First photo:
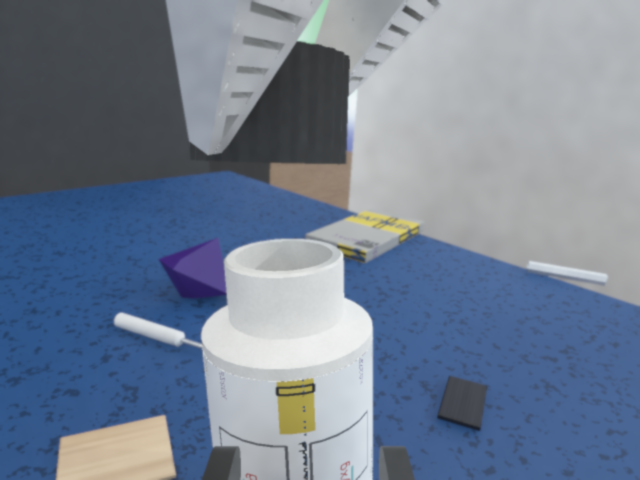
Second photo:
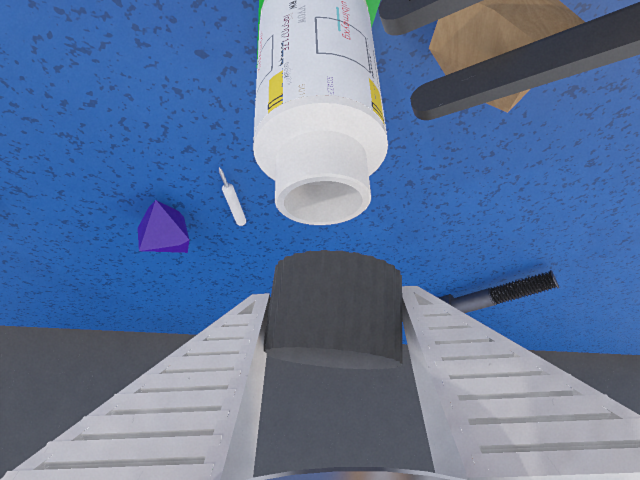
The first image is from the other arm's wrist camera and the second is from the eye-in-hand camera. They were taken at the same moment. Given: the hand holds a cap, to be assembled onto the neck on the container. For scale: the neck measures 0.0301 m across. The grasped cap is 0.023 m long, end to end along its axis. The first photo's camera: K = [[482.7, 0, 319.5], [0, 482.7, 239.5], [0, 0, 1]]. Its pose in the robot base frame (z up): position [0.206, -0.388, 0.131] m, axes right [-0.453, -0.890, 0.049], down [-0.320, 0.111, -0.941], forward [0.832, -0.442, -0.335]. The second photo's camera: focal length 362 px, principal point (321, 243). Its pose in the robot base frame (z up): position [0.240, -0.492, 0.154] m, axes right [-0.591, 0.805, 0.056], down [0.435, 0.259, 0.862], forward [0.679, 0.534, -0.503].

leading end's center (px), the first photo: (268, 161)
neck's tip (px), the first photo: (284, 254)
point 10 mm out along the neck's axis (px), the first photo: (282, 216)
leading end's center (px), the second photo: (337, 275)
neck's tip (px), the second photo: (323, 203)
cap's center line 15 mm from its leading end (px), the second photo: (334, 327)
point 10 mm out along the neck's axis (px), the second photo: (324, 231)
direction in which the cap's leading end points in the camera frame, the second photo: [0.09, -0.90, 0.42]
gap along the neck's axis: 23.9 mm
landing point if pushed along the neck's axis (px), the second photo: (333, 204)
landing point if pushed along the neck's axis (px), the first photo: (274, 258)

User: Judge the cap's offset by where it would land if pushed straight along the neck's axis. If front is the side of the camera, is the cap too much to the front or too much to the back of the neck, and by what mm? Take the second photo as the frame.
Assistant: Too much to the back, 1.0 mm.

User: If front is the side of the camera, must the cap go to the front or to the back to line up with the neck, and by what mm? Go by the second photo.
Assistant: To the front, 1.0 mm.

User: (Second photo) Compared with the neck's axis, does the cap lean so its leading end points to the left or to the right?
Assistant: right
